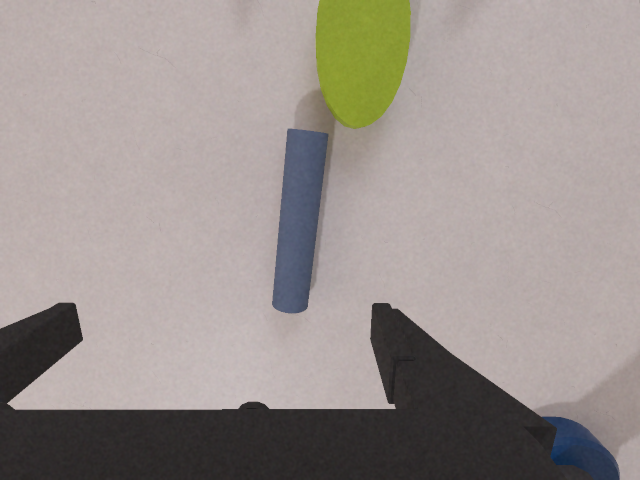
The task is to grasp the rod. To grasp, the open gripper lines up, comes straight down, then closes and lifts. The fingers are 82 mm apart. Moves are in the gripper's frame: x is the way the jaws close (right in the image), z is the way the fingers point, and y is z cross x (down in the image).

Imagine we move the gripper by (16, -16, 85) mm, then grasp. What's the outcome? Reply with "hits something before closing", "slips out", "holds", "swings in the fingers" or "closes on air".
slips out
